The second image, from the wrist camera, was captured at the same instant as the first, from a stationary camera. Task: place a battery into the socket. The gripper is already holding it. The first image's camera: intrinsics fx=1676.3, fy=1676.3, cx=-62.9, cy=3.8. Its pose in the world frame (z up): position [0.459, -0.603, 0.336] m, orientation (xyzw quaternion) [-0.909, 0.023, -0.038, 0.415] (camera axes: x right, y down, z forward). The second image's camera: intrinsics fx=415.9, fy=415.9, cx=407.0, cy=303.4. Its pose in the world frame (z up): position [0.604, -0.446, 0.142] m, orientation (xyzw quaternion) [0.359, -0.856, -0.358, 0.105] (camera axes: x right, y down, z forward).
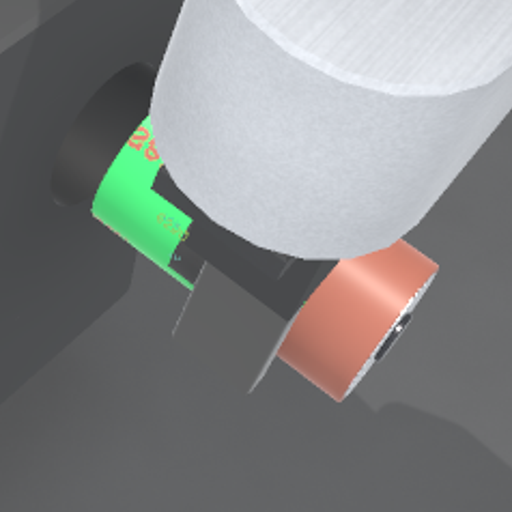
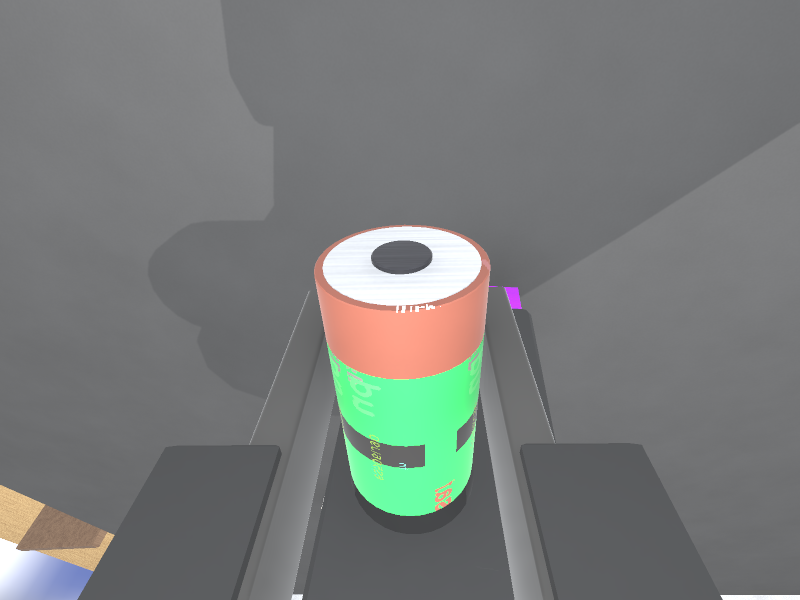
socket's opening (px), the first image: (105, 134)
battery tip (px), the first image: (140, 151)
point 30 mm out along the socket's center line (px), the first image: (221, 211)
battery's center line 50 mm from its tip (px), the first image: (342, 300)
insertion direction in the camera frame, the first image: [-0.73, -0.48, 0.49]
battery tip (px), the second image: (410, 456)
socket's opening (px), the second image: (412, 467)
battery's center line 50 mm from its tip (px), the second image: (404, 307)
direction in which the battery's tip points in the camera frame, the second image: [0.03, 0.82, 0.57]
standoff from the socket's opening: 9 mm
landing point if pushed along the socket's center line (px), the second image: (410, 471)
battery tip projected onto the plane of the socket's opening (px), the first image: (107, 130)

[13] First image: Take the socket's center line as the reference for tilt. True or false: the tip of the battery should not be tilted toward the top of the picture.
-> True

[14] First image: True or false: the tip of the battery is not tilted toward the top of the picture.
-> False

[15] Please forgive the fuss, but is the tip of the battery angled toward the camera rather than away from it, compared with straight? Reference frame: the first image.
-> Yes

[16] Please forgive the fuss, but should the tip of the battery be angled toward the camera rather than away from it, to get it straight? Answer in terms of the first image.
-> No

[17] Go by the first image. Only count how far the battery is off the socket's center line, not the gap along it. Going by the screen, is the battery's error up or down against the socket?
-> The error is up on the screen.

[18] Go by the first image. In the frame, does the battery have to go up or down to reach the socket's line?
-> It has to go down in the frame.

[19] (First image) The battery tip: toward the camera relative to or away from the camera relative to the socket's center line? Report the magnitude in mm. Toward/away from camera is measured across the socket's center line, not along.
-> 0 mm
